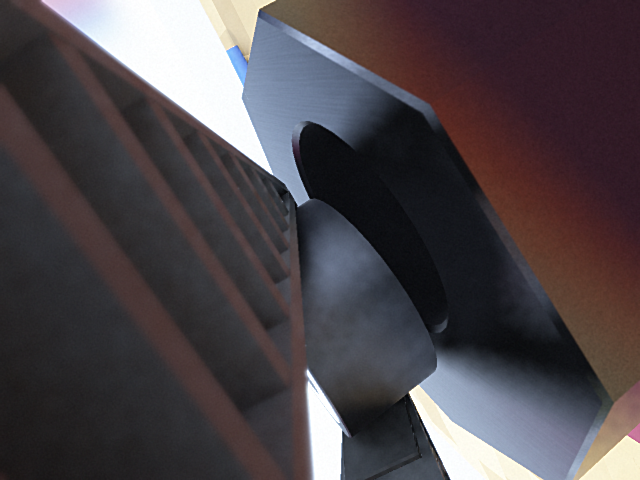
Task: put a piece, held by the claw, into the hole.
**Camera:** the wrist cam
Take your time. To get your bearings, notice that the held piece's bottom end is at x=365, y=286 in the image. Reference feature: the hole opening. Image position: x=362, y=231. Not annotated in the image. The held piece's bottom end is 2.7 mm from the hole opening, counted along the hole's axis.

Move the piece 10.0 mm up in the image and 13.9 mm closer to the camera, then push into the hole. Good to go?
Yes. It's already straight, so go ahead.

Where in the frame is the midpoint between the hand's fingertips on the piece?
x=320, y=306

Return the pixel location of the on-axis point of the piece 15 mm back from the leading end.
x=311, y=325

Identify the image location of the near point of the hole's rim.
x=393, y=200

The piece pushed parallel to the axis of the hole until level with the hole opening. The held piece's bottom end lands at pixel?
x=374, y=280

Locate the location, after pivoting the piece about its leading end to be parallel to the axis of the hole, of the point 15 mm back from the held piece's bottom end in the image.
x=311, y=325
